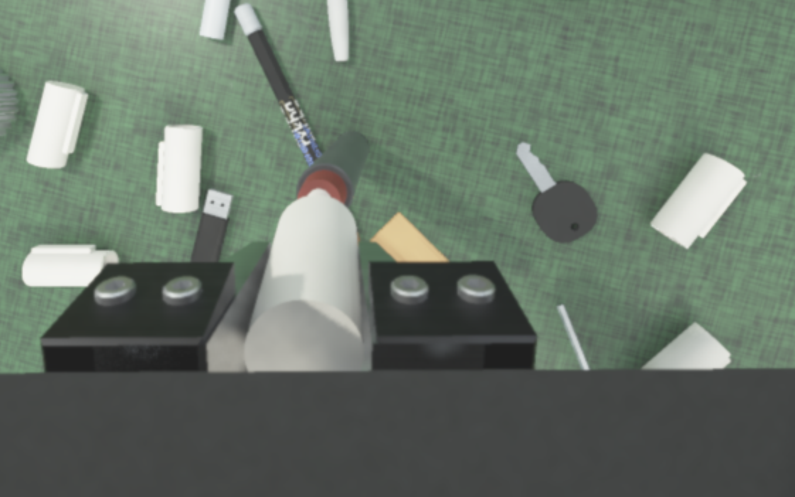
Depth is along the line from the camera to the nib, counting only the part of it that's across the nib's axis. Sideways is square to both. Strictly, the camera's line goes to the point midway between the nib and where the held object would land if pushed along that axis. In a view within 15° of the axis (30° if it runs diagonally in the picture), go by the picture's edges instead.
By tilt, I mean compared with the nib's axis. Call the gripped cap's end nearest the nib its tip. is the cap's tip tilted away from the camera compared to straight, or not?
no
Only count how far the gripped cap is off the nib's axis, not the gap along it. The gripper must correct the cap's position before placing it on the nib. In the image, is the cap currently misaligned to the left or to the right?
To the right
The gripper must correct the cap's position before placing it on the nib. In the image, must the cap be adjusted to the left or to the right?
To the left
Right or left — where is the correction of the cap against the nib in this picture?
Left
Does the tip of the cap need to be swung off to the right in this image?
Yes.
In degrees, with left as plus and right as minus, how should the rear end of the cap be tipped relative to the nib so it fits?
+9.2°
